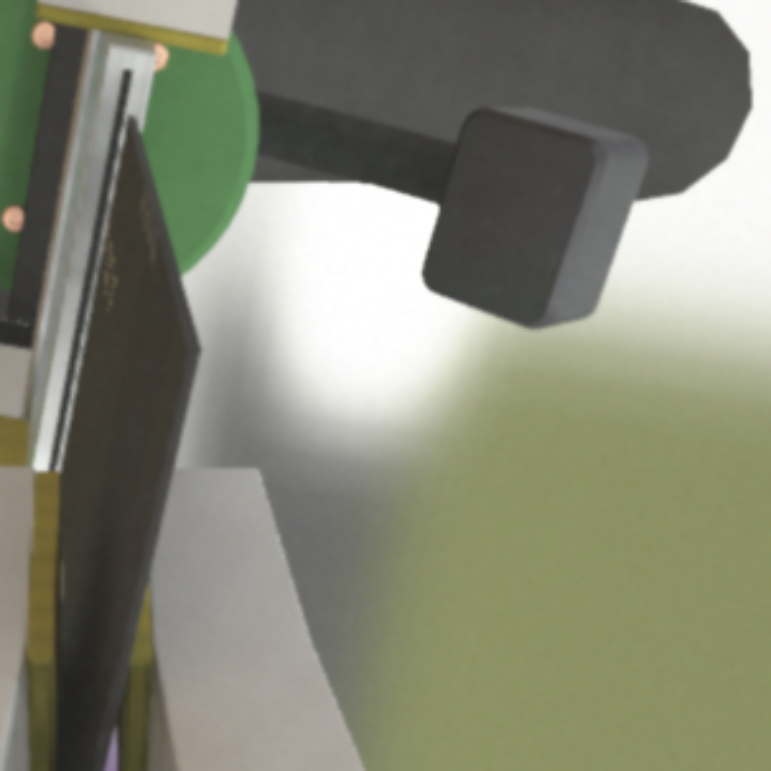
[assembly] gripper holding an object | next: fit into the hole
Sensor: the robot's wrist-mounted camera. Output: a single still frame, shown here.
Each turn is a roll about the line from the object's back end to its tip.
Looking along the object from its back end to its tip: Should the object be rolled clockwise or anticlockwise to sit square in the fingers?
anticlockwise

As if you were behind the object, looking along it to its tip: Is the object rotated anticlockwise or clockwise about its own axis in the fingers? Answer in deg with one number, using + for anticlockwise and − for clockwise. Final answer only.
-10
